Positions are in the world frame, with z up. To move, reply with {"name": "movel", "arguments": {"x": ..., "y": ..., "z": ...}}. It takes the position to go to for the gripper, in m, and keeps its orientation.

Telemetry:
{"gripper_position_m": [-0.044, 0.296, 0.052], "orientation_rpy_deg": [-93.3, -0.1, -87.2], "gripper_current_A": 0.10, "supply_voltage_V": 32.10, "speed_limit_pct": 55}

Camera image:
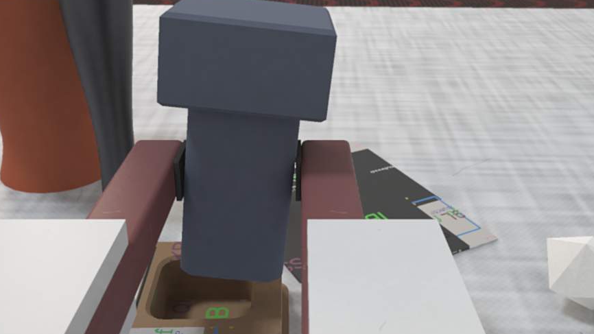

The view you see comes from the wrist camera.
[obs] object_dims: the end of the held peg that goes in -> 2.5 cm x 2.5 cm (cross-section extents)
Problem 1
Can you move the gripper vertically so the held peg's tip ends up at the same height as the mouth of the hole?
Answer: {"name": "movel", "arguments": {"x": -0.044, "y": 0.296, "z": 0.042}}
